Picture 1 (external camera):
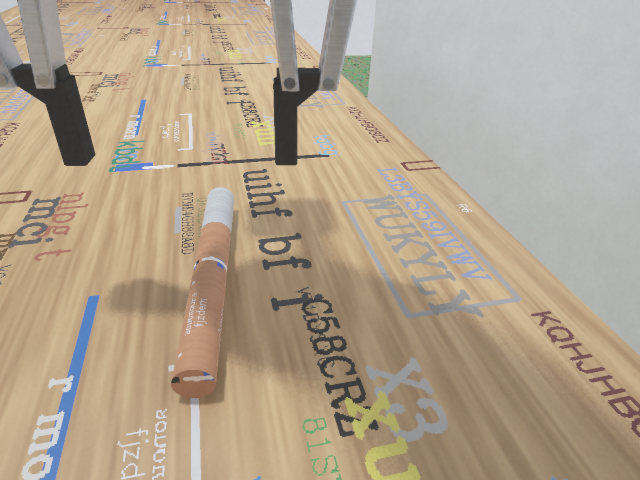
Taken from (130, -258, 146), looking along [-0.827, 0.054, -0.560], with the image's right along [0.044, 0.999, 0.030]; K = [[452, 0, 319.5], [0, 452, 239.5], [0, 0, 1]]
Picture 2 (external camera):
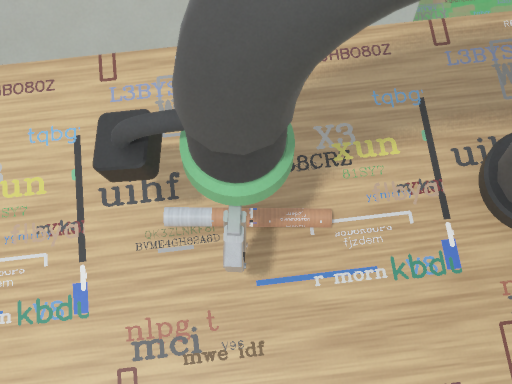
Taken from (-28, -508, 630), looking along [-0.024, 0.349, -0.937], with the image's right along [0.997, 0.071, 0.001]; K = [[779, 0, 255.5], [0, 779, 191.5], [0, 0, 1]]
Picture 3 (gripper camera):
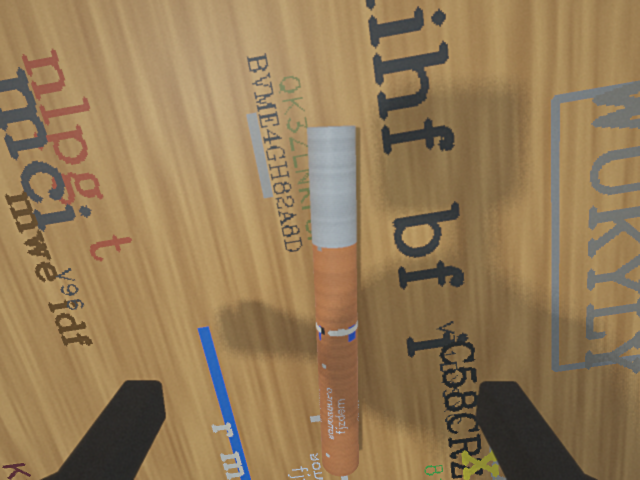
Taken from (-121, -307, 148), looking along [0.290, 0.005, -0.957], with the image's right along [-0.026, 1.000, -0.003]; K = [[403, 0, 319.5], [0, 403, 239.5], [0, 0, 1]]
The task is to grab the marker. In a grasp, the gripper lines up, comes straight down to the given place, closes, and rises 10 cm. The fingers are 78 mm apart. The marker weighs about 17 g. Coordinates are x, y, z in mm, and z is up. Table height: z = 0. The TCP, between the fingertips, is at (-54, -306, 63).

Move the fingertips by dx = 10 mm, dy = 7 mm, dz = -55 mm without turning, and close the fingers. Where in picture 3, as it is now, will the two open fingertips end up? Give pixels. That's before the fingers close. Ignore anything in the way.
(238, 327) and (438, 327)

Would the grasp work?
Yes.

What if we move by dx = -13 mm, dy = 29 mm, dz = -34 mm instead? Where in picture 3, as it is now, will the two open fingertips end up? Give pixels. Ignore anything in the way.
(290, 297) and (533, 297)
